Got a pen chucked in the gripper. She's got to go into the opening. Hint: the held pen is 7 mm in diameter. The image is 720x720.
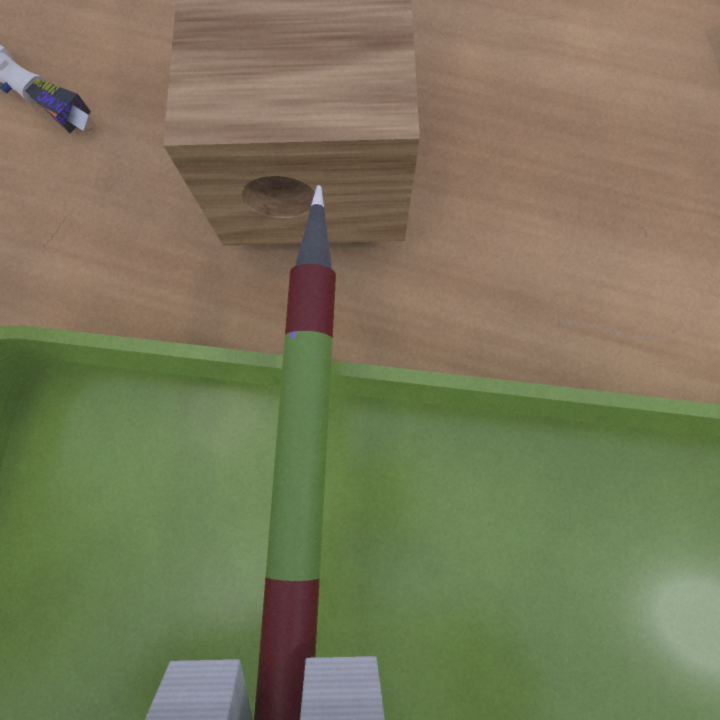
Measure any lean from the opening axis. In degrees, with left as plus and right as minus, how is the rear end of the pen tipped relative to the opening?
+3°

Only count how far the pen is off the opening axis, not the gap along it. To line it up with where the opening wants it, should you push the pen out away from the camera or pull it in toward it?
Push out

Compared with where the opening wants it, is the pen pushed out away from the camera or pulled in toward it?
Pulled in

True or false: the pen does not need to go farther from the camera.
False

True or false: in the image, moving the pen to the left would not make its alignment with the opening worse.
True

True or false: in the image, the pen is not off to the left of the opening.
True

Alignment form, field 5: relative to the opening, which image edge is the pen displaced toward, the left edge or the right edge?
Right edge
